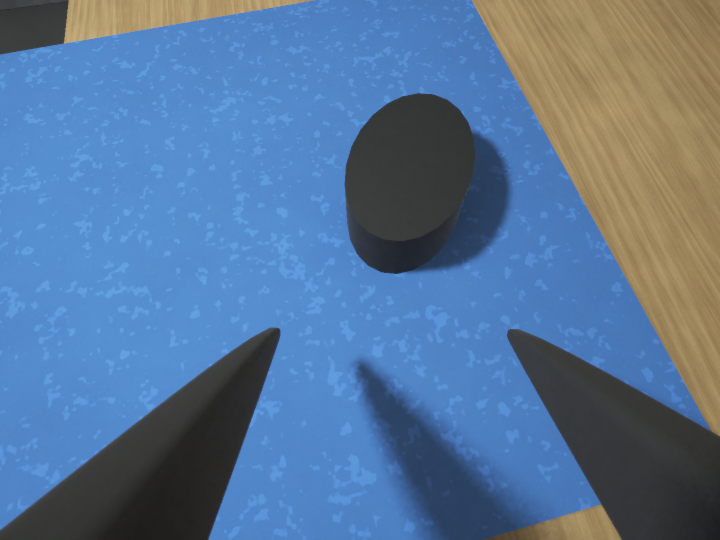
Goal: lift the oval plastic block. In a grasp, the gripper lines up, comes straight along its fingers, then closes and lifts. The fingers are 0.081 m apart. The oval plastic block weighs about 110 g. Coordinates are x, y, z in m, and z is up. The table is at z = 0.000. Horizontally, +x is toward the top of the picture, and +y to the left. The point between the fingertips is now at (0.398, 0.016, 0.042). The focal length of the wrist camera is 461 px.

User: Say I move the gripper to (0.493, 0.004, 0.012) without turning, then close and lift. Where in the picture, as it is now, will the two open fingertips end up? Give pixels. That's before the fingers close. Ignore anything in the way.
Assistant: (329, 171) and (489, 171)

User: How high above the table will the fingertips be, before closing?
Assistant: 0.012 m

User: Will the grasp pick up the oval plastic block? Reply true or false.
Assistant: true
